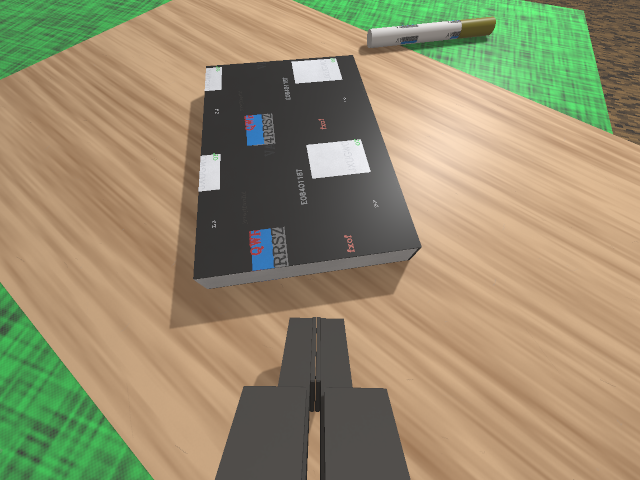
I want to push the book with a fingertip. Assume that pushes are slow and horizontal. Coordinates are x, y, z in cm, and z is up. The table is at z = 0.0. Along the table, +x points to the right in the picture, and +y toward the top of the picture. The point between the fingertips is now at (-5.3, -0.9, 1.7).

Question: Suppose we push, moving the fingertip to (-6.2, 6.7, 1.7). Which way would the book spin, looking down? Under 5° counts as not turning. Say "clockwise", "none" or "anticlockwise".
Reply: none
